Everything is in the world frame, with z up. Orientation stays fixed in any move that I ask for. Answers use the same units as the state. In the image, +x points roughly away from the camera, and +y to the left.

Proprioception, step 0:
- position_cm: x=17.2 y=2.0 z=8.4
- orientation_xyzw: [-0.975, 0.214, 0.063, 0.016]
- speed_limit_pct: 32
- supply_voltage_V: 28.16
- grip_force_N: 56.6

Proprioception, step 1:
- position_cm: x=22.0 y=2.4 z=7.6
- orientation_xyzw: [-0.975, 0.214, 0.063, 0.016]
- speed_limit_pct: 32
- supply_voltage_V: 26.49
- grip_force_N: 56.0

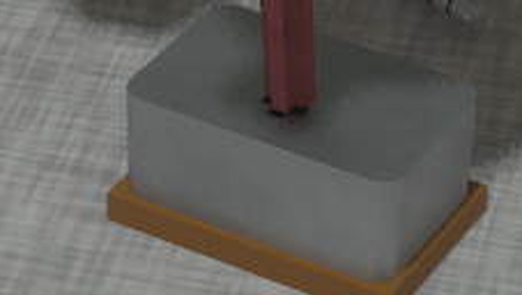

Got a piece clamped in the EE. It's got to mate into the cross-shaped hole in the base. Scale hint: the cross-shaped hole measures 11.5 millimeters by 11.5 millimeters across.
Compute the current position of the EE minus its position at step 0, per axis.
x=4.8 y=0.4 z=-0.8
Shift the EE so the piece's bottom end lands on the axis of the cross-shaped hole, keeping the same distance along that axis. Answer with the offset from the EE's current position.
x=0.0 y=0.1 z=0.0
